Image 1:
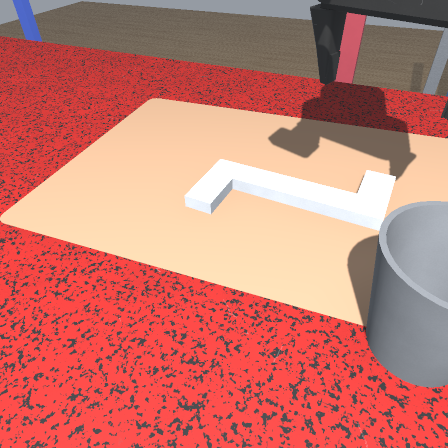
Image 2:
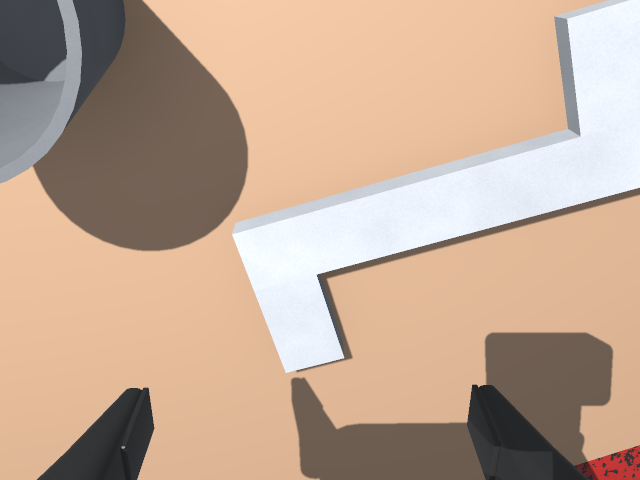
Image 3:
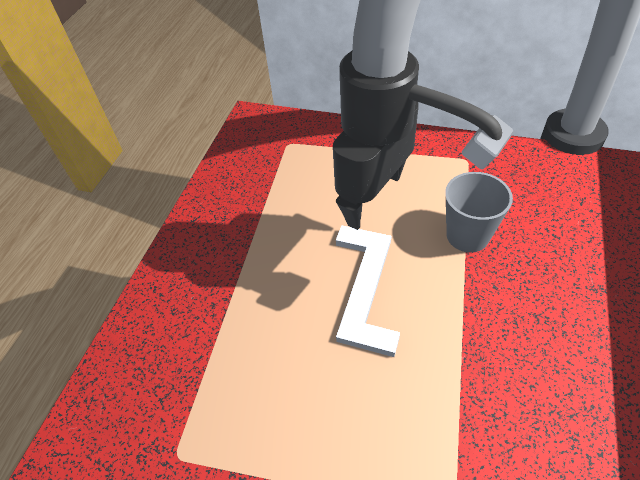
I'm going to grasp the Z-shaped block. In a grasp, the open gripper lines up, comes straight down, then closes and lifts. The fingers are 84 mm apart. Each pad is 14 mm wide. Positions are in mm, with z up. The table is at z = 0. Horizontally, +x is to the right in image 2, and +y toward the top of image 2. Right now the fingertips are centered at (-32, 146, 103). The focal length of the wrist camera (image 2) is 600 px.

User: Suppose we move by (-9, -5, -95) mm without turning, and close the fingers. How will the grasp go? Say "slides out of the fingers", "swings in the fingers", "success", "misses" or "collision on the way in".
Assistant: collision on the way in

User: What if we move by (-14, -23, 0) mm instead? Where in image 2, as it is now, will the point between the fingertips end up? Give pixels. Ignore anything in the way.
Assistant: (259, 472)

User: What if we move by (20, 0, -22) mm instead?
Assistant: (379, 356)

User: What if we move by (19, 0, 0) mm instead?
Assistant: (381, 405)

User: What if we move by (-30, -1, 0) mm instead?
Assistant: (196, 411)

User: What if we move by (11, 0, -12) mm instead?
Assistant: (348, 376)

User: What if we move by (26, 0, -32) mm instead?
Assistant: (393, 337)

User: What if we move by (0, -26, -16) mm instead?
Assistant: (311, 437)
